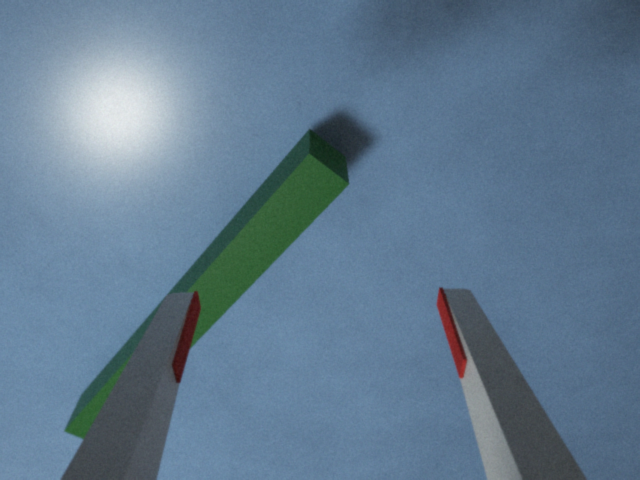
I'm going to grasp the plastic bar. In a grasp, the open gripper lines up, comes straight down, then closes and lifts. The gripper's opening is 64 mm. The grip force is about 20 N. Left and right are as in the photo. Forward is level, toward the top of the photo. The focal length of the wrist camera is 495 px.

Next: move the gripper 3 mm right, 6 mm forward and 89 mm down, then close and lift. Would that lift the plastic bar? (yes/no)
no

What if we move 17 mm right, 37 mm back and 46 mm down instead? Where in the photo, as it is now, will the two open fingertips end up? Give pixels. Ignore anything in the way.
(277, 295) and (442, 292)

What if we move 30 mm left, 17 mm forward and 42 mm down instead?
(124, 173) and (324, 170)

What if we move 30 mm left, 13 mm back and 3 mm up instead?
(95, 342) and (325, 339)

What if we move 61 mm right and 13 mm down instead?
(416, 268) and (634, 265)
